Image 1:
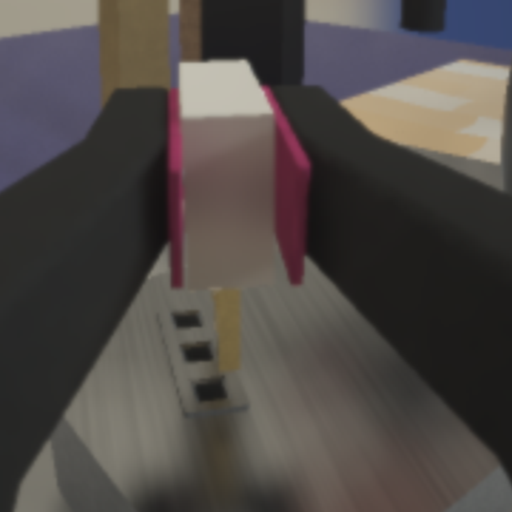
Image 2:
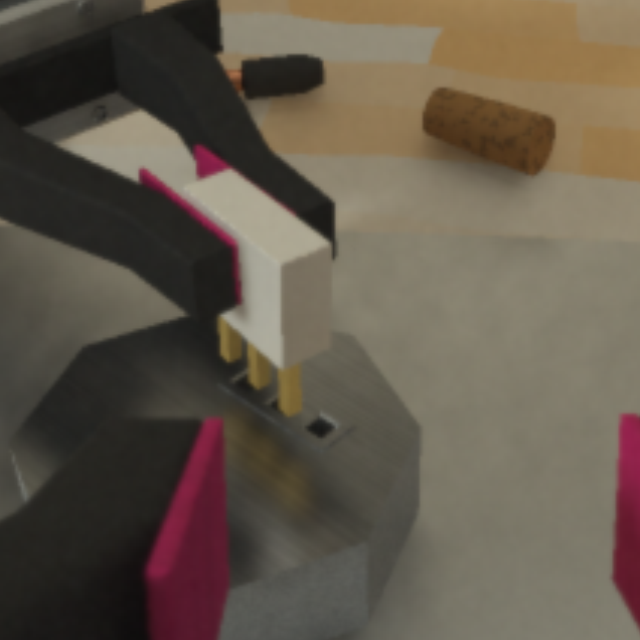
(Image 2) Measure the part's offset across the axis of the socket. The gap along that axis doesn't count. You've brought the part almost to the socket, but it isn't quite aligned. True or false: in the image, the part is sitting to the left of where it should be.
True
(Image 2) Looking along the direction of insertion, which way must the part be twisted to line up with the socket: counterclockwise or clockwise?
counterclockwise
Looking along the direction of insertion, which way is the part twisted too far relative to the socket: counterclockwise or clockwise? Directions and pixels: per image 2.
clockwise
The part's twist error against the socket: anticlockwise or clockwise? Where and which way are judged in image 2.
The twist error is clockwise.
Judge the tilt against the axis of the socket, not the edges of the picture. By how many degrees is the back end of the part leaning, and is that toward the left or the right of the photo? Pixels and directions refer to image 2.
2°, toward the right.
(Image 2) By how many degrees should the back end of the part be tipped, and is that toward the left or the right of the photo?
2°, toward the left.
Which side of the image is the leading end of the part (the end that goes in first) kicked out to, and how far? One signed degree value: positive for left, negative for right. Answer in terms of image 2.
2°
